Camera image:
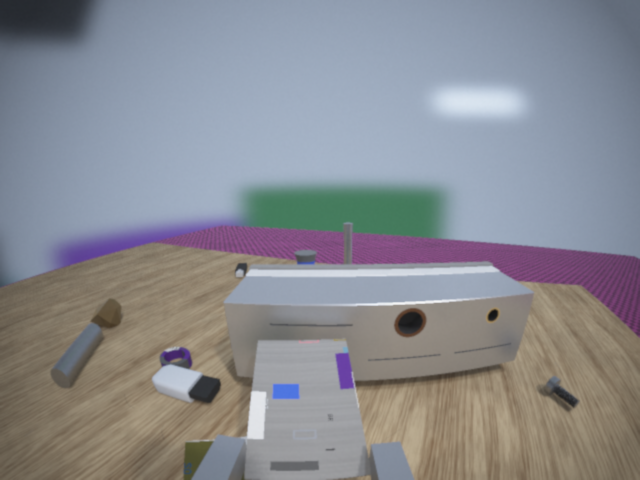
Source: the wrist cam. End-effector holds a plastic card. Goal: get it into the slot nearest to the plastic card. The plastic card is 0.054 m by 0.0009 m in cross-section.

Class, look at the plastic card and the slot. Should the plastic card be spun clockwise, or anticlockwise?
anticlockwise
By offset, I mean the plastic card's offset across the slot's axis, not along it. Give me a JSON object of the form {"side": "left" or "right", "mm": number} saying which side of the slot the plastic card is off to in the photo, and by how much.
{"side": "left", "mm": 4.0}
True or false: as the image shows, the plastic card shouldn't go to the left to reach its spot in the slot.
True
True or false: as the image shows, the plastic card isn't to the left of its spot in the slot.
False
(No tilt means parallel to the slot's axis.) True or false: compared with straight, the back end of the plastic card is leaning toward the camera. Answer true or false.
false
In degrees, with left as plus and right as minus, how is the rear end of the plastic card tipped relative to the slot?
-8°
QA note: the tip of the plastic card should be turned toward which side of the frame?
Right
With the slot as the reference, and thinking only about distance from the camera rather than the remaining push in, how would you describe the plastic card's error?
Further from the camera than the target
